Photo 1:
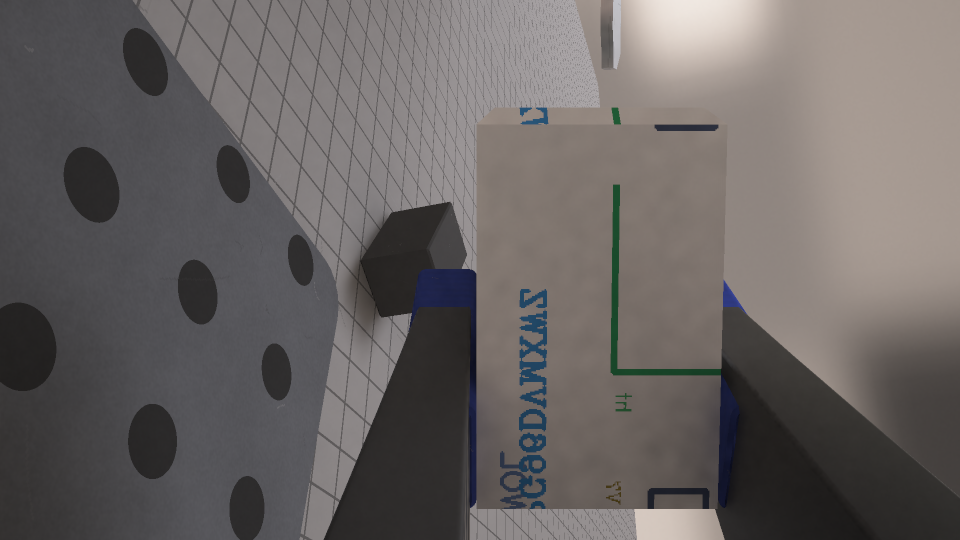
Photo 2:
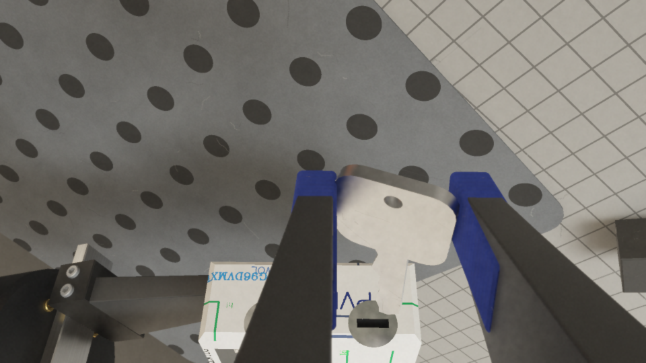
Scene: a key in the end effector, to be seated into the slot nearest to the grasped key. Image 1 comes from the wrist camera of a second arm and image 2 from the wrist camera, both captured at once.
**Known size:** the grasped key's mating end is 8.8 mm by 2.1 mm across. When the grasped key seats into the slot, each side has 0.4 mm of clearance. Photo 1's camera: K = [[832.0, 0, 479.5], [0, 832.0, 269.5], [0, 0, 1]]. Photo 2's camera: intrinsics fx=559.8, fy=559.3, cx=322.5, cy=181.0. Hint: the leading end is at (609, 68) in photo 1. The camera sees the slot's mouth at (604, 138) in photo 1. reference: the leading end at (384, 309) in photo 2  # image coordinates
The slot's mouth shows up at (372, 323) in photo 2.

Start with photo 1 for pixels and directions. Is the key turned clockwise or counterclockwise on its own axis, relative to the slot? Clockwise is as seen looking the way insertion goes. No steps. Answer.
clockwise

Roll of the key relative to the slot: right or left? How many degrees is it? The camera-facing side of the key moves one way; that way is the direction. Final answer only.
left, 20.8°

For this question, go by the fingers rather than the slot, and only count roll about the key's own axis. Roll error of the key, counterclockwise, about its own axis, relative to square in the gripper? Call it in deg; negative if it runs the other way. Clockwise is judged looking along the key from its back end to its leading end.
-20.8

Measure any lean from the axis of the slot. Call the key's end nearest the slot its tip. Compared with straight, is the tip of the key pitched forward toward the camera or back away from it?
The tip is pitched back away from the camera.

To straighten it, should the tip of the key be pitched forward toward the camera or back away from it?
The tip should be pitched forward toward the camera.

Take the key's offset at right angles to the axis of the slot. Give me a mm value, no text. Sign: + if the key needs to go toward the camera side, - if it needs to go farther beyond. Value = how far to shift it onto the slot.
3

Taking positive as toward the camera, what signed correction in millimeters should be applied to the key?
+3 mm
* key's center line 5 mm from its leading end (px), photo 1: (609, 38)
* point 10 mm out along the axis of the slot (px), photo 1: (605, 78)
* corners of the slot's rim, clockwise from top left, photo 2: (356, 318), (388, 319), (389, 328), (356, 327)
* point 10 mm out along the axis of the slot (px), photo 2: (374, 309)
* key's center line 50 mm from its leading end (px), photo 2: (394, 208)
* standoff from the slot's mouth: 12 mm
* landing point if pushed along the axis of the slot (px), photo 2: (381, 326)
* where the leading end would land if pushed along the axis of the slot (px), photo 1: (608, 139)

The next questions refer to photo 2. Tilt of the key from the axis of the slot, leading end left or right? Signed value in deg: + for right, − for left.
1.7

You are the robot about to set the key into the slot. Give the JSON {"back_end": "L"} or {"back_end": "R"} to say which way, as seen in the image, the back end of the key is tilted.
{"back_end": "L"}
